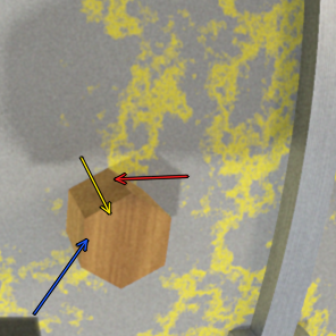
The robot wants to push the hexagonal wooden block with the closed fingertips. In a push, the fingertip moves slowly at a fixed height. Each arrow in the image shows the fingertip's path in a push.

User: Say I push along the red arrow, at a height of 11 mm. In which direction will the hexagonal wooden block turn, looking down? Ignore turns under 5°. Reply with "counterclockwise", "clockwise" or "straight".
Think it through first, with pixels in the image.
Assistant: The push goes from [187, 176] to [116, 179].
In the image, it goes mostly left.
The center of mass is at [114, 225]. Projected to the push's height, it's at [110, 218].
The push's line passes above the center of mass.
Pushing left, above the center of mass, turns it counterclockwise.
Answer: counterclockwise
